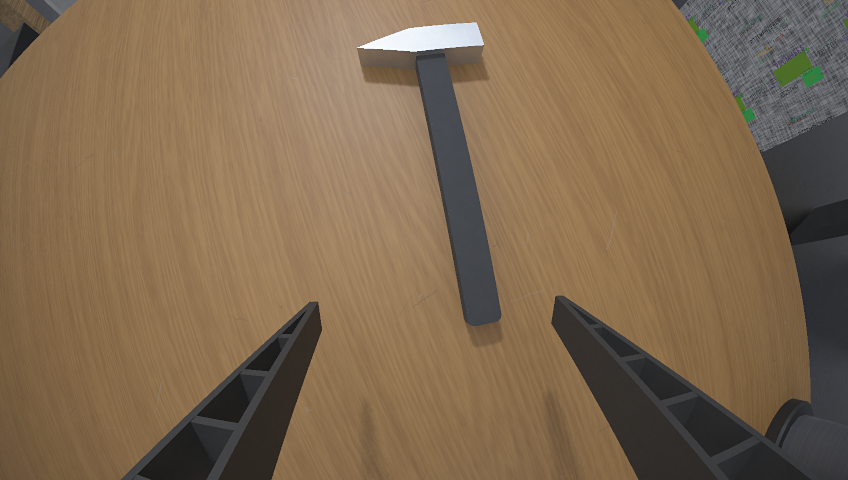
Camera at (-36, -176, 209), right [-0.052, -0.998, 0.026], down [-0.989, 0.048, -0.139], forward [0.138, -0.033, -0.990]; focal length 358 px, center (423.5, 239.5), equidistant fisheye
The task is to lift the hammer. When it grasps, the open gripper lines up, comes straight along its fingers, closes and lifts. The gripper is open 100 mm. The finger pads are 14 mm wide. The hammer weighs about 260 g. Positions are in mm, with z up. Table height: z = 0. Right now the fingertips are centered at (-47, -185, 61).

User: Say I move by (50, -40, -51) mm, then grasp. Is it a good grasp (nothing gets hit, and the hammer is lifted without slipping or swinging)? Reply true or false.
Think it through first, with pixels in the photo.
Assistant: Open fingertips: (410, 218) and (574, 217)
Their height above the table: 10 mm
Way in: clear.
The fingers overlap it by 10 mm from their tips.
Width at the pads: 24 mm
Once gripped, the pads press on it about 15° from head-on.
Weight: about 260 g
Center of mass: (433, 60)
That's more twist than the pads can resist.
Answer: false

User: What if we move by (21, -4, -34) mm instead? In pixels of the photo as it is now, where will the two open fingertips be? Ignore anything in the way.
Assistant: (343, 270) and (534, 266)

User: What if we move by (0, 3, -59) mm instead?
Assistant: (340, 309) and (510, 305)

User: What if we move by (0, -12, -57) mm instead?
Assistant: (366, 308) and (536, 303)

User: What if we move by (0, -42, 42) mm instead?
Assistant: (422, 321) and (689, 300)
